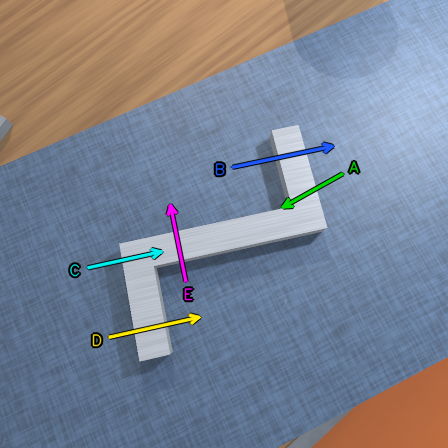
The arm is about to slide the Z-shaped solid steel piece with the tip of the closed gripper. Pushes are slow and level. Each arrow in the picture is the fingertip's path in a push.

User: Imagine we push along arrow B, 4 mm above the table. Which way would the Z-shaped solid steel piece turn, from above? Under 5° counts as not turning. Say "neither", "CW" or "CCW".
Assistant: CW
